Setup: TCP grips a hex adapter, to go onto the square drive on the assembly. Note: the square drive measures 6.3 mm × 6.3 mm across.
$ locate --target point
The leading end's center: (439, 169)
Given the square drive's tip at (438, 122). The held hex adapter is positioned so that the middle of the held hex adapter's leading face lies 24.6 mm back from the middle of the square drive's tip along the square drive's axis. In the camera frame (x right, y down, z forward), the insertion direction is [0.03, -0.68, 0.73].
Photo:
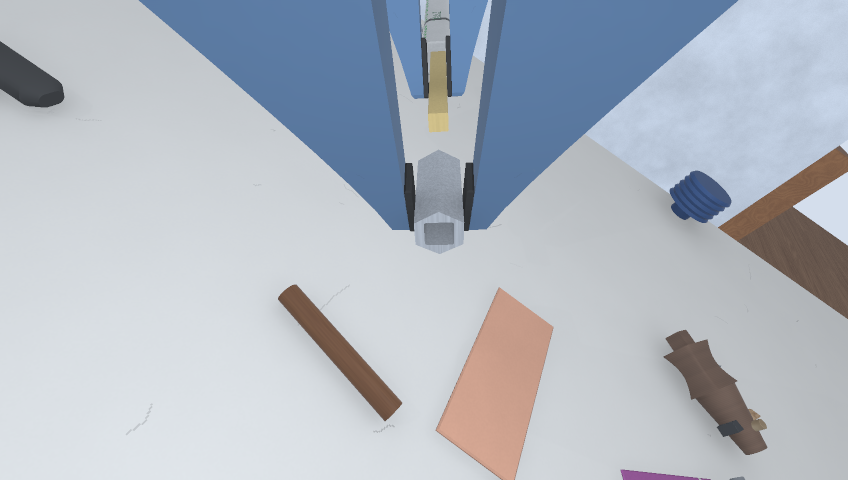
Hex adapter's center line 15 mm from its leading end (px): (439, 203)
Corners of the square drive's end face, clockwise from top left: (427, 113), (448, 112), (448, 131), (429, 132)
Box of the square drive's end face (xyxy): [427, 112, 448, 132]
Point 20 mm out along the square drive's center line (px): (438, 156)
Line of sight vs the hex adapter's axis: 33°
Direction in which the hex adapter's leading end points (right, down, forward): [0.03, -0.68, 0.73]
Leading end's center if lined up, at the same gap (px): (438, 165)
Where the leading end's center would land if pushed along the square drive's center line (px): (438, 126)
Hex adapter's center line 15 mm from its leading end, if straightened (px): (439, 203)
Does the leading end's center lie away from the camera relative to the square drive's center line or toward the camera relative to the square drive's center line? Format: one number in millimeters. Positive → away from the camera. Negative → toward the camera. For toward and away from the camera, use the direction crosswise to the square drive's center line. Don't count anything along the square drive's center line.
1.4
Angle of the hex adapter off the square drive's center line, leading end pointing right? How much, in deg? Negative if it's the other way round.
0
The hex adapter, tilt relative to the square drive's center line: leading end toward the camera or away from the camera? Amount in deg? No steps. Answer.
0°
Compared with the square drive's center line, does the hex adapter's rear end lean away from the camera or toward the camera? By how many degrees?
0°
